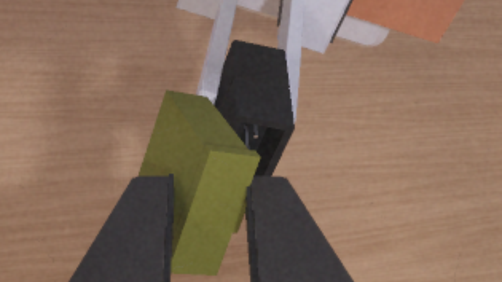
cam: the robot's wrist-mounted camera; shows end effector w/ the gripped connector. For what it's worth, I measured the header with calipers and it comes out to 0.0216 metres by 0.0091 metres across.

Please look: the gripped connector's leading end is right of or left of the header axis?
left
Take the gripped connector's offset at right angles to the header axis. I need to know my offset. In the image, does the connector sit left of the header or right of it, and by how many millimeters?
Left of it, 15.4 mm
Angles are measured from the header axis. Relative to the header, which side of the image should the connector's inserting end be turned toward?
Right
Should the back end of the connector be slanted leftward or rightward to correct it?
It should be slanted leftward.
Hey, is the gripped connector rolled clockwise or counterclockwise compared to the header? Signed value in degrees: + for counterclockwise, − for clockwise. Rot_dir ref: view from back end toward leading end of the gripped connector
-7
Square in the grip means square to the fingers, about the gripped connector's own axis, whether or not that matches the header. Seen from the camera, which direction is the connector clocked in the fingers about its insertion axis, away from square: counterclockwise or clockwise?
clockwise
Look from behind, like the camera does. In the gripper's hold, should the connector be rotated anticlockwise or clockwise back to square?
It should be rotated anticlockwise by 19 degrees.
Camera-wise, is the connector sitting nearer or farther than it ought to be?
nearer
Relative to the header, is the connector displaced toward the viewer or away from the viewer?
Toward the viewer
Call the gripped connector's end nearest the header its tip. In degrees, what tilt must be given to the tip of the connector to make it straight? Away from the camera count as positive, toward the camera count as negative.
-17°
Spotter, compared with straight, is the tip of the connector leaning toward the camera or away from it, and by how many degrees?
Away from the camera, 17°
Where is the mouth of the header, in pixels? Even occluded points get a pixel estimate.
[247, 161]
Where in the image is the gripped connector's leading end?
[169, 142]
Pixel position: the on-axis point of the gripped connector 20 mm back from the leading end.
[205, 201]
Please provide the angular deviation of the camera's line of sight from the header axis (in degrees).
50 degrees
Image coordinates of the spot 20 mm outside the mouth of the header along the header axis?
[251, 245]
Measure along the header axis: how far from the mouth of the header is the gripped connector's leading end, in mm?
5.4 mm
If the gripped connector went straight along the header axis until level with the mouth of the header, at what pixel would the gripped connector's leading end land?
[171, 121]
